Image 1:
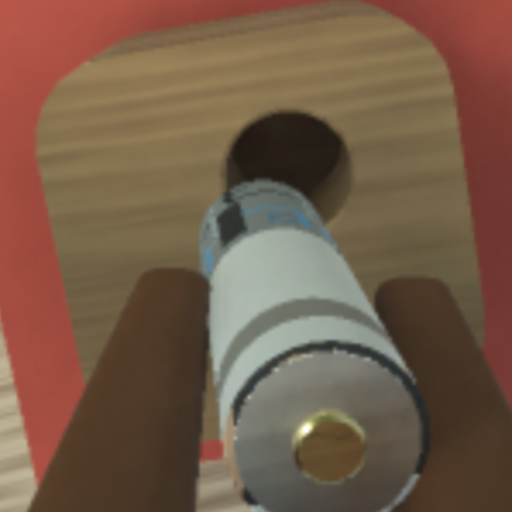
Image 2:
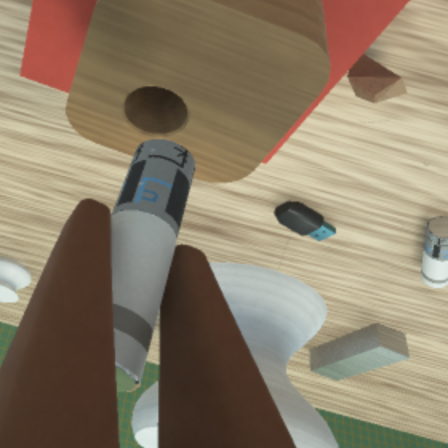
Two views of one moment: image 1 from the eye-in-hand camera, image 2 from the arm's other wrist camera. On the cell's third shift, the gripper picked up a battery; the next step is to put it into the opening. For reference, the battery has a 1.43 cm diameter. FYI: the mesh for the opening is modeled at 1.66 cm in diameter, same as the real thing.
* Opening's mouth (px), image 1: (289, 175)
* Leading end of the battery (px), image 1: (261, 241)
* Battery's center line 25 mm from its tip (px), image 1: (286, 316)
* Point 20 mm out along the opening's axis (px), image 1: (292, 214)
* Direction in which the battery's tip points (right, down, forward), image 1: [-0.07, -0.18, 0.98]
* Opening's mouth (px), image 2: (154, 112)
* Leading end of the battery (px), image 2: (164, 160)
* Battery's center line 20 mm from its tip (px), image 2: (143, 229)
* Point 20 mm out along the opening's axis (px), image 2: (141, 171)
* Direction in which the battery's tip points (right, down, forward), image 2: [0.29, -0.70, 0.65]
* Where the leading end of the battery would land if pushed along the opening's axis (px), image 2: (174, 109)
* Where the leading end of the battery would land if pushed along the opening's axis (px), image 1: (261, 204)
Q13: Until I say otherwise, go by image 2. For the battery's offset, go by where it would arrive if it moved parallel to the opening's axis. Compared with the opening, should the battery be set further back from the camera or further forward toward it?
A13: Further back
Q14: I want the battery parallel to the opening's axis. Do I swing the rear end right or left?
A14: Right
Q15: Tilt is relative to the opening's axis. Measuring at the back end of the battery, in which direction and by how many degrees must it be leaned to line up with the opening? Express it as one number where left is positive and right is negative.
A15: -5°
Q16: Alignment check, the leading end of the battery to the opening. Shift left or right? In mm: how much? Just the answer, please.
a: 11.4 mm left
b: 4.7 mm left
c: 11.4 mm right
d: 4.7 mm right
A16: b
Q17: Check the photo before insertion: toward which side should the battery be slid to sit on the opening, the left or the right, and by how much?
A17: The left, 4.7 mm
